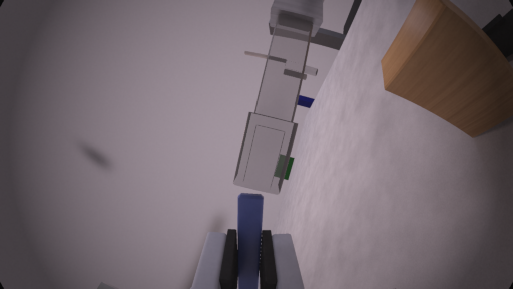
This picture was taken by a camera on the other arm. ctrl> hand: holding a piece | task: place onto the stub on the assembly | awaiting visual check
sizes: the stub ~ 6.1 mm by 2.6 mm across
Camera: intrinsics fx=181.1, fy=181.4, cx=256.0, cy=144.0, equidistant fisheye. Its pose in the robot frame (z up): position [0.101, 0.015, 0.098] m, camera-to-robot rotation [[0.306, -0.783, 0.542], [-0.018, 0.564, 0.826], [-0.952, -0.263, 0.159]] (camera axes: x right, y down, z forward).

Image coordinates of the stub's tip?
(250, 194)
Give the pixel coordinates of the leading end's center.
(256, 185)
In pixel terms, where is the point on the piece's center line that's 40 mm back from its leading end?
(294, 24)
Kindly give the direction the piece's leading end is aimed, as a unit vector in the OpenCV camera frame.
[-0.23, 0.96, 0.14]
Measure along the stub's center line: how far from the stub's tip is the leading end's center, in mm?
2 mm
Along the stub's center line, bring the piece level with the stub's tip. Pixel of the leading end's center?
(256, 193)
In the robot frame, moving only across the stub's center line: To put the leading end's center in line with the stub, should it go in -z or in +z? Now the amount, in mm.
+z, 1 mm
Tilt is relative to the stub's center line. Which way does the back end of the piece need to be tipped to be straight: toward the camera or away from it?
The back end needs to be tipped away from the camera.
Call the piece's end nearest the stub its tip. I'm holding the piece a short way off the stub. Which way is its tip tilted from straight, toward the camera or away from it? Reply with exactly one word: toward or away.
away
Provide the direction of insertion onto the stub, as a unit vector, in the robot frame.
[-0.75, 0.63, -0.21]
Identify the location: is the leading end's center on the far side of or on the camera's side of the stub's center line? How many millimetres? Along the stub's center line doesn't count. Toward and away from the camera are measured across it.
far side, 1 mm
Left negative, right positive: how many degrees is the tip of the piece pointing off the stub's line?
-11°
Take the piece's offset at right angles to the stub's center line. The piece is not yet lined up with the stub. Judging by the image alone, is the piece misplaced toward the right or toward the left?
Toward the right
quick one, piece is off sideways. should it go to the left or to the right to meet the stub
to the left
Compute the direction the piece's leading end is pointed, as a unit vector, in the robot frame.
[-0.75, 0.66, -0.02]
